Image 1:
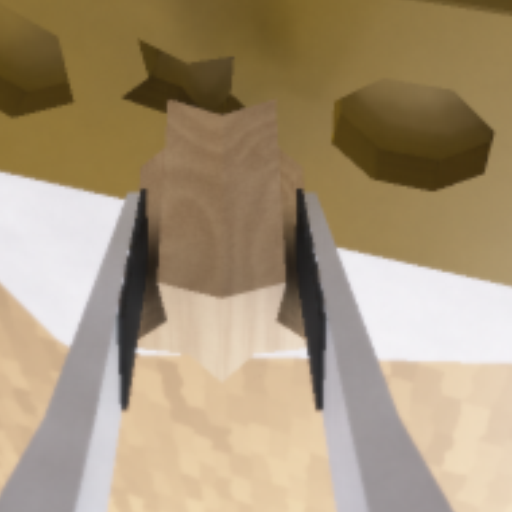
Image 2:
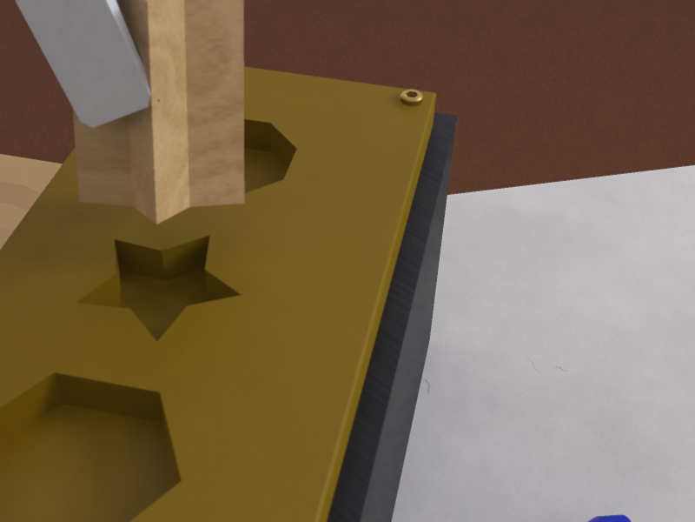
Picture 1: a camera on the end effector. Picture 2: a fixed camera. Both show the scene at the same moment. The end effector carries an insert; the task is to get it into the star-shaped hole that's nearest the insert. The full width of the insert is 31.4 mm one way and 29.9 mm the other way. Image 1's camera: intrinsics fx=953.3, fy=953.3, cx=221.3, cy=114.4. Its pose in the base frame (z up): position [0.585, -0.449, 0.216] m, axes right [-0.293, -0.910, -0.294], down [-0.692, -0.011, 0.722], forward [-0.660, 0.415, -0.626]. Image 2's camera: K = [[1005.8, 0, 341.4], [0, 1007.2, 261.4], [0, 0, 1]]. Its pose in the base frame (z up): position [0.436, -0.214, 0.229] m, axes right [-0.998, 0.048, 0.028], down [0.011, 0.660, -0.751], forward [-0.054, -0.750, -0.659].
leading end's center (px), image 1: (221, 149)
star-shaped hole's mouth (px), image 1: (190, 95)
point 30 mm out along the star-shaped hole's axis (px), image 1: (138, 211)
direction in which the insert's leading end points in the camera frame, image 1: [0.00, -0.71, 0.71]
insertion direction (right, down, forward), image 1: [0.29, -0.72, 0.63]
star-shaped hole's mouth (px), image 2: (160, 281)
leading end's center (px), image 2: (164, 193)
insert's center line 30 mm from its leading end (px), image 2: (159, 40)
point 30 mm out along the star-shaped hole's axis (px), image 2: (144, 156)
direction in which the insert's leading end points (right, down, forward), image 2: [-0.04, 0.91, 0.40]
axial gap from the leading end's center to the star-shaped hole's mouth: 13.3 mm
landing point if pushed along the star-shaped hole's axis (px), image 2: (170, 245)
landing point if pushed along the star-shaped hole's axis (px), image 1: (241, 99)
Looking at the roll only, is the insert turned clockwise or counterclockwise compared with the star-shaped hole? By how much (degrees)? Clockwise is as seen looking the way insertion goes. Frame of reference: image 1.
clockwise, 2°
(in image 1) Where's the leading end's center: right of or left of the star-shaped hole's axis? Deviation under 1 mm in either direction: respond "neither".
right
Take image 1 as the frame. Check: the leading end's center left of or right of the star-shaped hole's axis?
right
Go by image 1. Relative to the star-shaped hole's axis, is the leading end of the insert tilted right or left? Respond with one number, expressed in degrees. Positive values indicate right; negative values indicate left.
-15
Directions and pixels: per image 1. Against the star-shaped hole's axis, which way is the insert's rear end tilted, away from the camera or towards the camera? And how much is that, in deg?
towards, 9°
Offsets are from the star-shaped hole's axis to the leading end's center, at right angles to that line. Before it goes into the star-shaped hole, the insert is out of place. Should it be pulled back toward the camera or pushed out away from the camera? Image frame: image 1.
Pushed out
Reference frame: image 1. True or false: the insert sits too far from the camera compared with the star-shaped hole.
False
